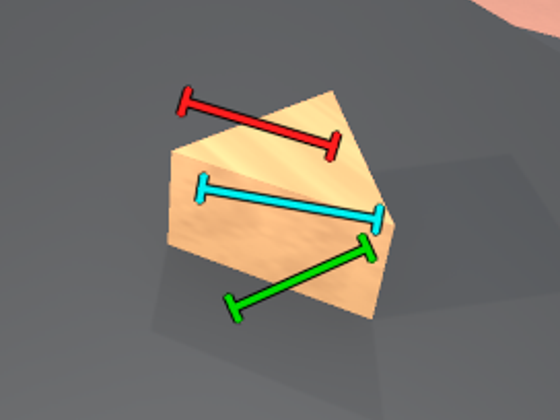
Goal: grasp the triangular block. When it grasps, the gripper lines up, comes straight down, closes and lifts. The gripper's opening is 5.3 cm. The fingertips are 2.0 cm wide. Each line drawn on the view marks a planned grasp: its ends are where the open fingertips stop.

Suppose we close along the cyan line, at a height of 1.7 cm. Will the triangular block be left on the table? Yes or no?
Yes
